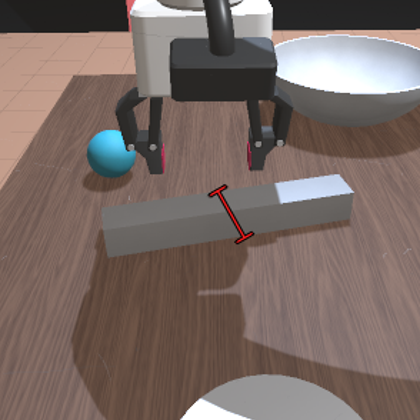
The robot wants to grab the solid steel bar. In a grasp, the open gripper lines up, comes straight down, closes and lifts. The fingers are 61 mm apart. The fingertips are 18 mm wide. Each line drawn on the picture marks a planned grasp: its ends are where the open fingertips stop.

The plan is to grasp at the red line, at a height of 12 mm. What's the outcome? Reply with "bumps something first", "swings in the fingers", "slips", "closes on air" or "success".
success
